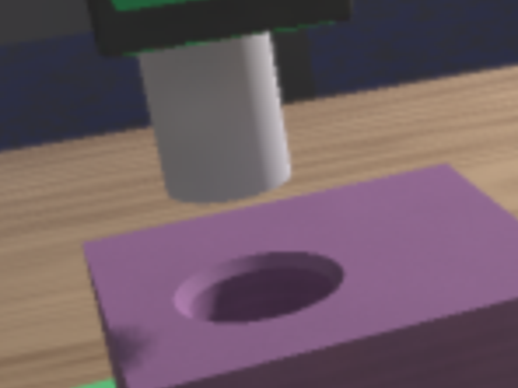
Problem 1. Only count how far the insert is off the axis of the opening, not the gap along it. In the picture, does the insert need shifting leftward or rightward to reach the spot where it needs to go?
It needs shifting rightward.
